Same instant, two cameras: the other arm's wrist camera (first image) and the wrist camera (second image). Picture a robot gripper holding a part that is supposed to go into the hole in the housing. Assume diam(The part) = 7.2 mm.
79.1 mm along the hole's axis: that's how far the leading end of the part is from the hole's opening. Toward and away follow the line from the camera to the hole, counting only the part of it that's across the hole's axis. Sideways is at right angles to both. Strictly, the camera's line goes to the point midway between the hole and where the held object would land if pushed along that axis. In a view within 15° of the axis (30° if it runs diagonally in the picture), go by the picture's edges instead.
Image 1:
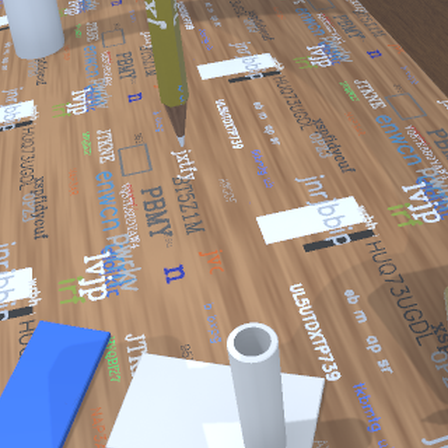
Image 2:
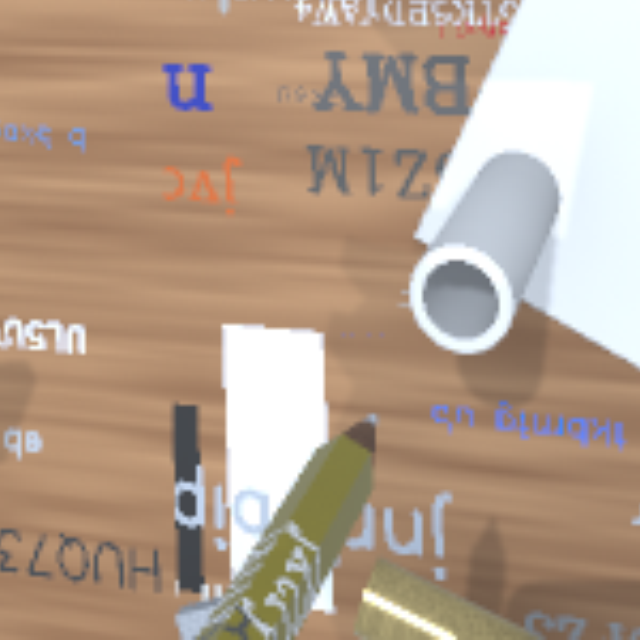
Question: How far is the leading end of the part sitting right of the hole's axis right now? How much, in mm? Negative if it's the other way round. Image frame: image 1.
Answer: -12.0
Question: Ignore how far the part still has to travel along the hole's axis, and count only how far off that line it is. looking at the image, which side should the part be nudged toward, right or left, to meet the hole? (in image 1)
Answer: right
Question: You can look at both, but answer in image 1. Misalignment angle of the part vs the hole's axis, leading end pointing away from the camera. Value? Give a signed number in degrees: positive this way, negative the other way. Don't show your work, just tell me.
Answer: 0
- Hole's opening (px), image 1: (252, 341)
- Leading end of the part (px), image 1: (182, 145)
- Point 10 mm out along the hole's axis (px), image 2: (449, 320)
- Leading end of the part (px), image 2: (373, 417)
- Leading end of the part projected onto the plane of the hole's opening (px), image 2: (482, 228)
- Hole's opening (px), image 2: (460, 299)
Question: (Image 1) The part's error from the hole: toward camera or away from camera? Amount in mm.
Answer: Away from camera, 2.9 mm.
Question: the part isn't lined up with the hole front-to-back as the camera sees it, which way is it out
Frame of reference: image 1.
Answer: back, away from the camera
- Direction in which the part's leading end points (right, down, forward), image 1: [0.04, 0.75, 0.66]
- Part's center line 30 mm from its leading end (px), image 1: (166, 42)
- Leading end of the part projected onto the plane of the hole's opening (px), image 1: (215, 340)
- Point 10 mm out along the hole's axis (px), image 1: (250, 322)
